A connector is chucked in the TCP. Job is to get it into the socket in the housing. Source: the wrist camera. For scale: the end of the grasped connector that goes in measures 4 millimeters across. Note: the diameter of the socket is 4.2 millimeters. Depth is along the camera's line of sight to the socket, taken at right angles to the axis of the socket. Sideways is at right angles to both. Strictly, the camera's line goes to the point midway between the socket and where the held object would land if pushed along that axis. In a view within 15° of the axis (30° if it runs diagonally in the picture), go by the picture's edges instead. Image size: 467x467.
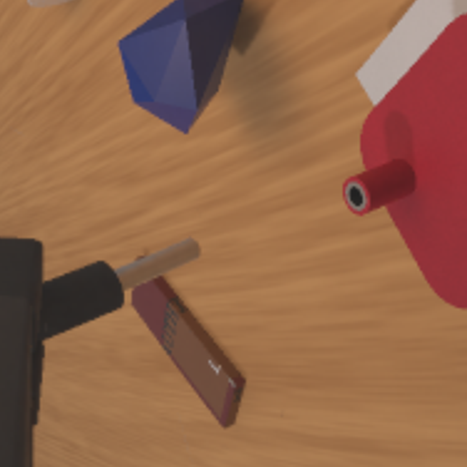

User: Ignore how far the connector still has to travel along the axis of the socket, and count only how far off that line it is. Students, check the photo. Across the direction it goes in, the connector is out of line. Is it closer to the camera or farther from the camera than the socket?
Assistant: Closer
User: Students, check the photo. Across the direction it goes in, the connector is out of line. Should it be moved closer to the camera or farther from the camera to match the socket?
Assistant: Farther
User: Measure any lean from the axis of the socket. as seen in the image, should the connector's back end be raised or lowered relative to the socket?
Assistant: it should be raised.
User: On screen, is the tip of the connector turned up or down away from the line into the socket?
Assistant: up
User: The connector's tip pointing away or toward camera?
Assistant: away
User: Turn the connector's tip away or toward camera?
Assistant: toward
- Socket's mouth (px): x=355, y=196
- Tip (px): x=195, y=247
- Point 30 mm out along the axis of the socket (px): x=233, y=242
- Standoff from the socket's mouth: 41.0 mm
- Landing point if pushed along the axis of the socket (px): x=373, y=182
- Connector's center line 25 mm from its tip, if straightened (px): x=61, y=287
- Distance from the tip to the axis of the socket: 7.0 mm
